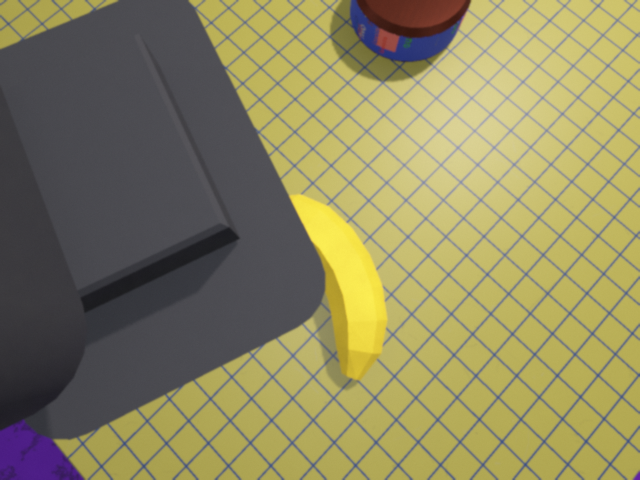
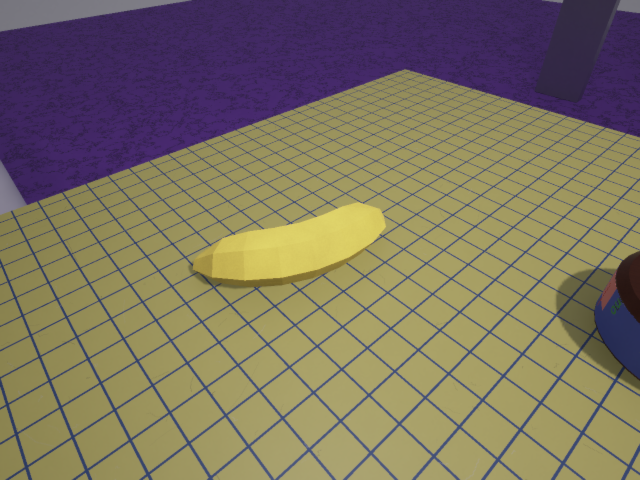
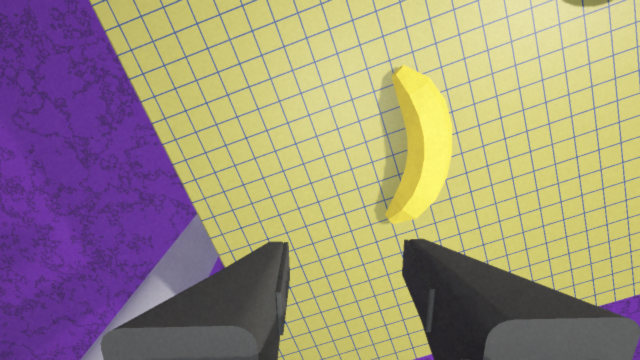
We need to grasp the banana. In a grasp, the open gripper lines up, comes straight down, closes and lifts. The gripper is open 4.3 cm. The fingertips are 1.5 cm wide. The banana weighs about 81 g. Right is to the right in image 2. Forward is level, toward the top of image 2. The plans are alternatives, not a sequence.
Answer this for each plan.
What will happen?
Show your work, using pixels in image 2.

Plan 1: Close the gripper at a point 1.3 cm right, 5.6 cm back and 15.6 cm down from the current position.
Open fingertips: (266, 214) and (286, 252)
Their height above the table: 1.6 cm
Way in: a finger hits the banana at (297, 231).
Answer: A finger hits the banana on the way in.

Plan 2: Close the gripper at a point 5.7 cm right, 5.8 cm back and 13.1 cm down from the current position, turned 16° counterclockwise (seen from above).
Open fingertips: (321, 184) and (369, 215)
Their height above the table: 4.2 cm
Way in: clear.
Between the pads: nothing. They close 1.1 cm short of it.
Answer: The fingers miss it, and close on air.
